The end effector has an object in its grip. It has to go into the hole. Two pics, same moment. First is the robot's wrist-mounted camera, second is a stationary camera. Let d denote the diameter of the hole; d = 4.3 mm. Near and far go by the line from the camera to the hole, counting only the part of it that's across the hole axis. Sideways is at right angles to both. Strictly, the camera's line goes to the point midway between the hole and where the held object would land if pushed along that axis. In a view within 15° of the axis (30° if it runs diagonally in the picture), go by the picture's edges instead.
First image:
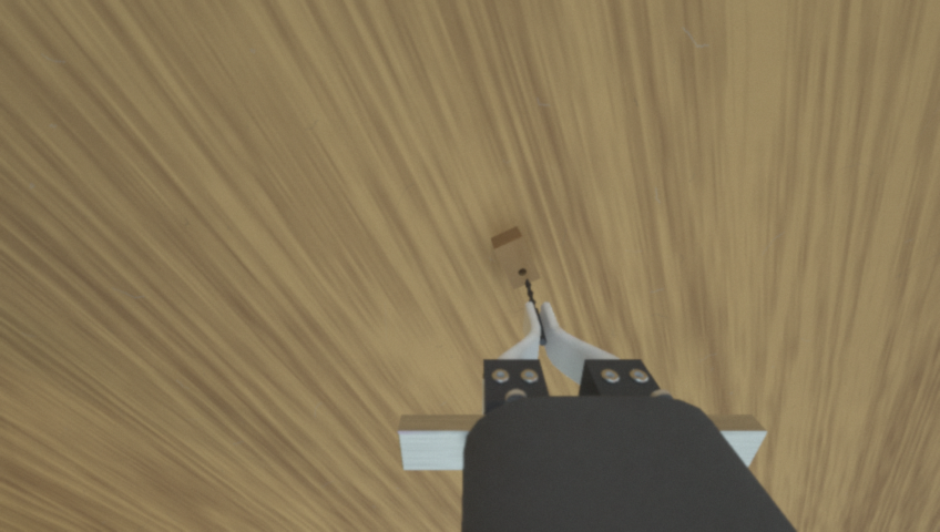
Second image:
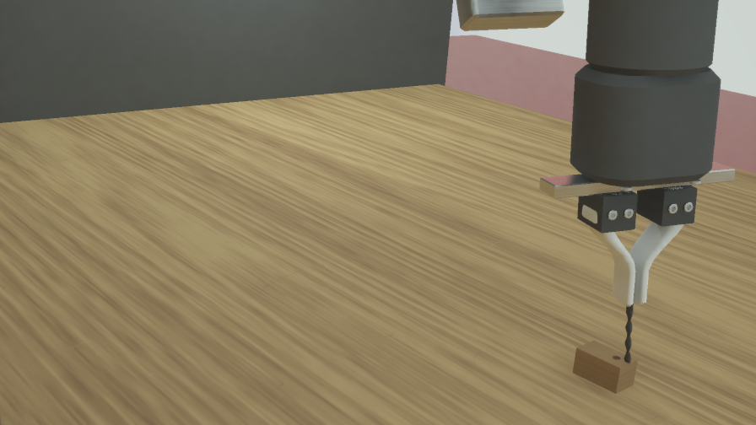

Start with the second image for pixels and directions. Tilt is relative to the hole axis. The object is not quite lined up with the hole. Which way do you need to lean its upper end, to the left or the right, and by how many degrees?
To the right, 7°

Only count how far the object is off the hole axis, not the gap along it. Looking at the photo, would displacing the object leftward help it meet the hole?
Yes

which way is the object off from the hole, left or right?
right

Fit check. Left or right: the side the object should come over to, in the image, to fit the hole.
Left

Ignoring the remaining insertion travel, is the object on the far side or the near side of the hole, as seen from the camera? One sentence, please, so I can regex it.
It is on the near side.

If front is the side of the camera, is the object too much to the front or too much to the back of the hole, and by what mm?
Too much to the front, 2.6 mm.
